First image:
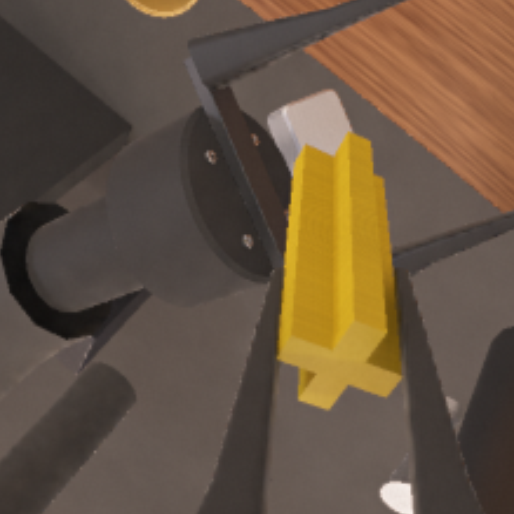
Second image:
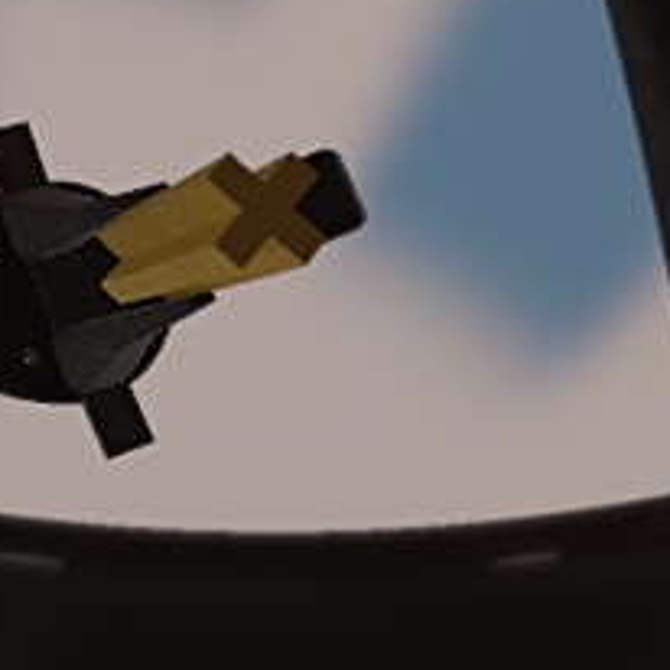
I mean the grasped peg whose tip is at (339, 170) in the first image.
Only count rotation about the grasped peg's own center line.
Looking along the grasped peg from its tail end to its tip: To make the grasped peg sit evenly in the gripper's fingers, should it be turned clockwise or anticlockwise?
Anticlockwise

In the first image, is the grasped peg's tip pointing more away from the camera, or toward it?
Away

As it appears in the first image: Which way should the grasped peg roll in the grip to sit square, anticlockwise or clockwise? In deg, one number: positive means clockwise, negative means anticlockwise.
-27

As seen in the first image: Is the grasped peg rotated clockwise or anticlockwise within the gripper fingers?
Clockwise
